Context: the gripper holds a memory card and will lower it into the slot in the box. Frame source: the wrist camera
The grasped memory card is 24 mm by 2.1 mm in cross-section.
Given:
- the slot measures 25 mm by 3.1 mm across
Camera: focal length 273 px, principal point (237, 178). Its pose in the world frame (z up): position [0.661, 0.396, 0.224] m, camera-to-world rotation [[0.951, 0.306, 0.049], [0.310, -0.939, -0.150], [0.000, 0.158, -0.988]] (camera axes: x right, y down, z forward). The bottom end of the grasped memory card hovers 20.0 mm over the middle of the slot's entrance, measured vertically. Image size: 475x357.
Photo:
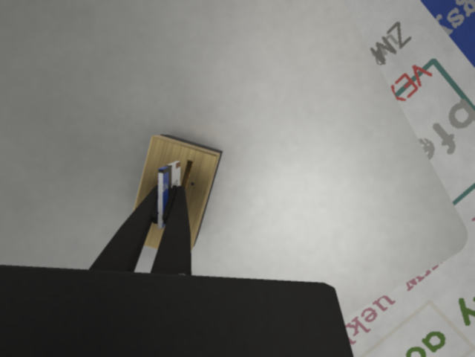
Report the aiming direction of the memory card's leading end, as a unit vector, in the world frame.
[0.00, 0.00, -1.00]

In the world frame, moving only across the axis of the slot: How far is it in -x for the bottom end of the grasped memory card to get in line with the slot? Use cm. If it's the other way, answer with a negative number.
-0.01

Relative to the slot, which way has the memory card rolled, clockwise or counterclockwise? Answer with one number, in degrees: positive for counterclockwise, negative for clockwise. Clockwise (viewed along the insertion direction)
13

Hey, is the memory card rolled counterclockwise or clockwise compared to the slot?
Counterclockwise

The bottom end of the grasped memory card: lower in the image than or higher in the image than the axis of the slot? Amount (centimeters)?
Higher, 0.18 cm

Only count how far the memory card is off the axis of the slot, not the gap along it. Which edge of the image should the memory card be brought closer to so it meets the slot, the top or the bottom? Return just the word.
bottom

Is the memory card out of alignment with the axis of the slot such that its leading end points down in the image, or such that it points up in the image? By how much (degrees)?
0 degrees

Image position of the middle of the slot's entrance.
(184, 181)

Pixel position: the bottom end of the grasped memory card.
(177, 184)

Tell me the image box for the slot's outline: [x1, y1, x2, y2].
[176, 160, 192, 202]

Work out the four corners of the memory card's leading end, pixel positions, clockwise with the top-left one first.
(176, 160), (180, 161), (179, 207), (175, 207)

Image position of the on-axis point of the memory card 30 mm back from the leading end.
(161, 198)

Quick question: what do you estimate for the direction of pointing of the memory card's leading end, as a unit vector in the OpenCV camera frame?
[0.00, -0.16, 0.99]

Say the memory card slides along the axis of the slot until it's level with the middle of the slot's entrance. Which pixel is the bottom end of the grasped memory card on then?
(185, 178)

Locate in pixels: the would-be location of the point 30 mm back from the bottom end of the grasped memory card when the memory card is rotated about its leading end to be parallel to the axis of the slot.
(161, 198)
